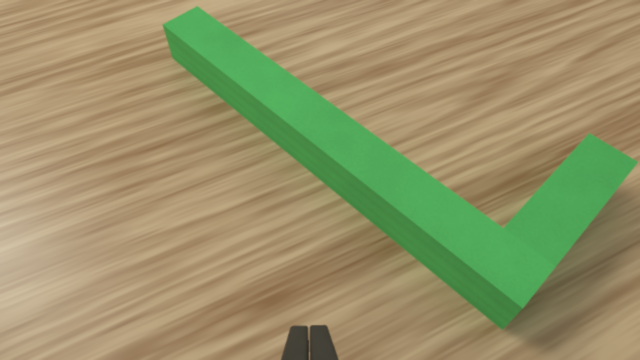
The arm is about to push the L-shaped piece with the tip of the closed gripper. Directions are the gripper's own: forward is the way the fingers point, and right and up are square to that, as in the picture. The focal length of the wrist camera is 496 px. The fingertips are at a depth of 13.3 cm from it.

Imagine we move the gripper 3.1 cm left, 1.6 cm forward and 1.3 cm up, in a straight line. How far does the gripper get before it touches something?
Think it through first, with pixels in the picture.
Path of the gripper's tip: [309, 349] to [202, 279]
Height above the table: 1.2 cm to 1.2 cm
Nothing is in the way.
Answer: All the way
